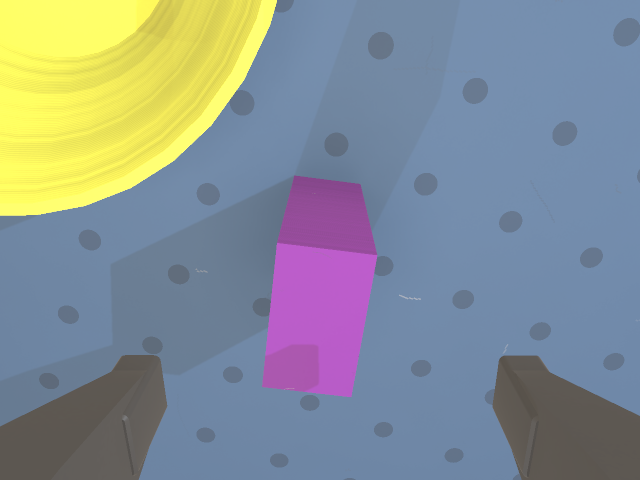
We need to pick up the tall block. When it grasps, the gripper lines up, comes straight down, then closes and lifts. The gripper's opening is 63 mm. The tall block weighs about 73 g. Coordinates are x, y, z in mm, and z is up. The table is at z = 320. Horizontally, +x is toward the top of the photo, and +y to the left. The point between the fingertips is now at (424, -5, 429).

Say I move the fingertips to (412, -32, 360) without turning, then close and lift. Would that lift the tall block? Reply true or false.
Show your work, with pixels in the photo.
Open fingertips: (312, 280) and (505, 279)
Their height above the table: 40 mm
Way in: a finger hits the tall block at (308, 346).
Answer: false
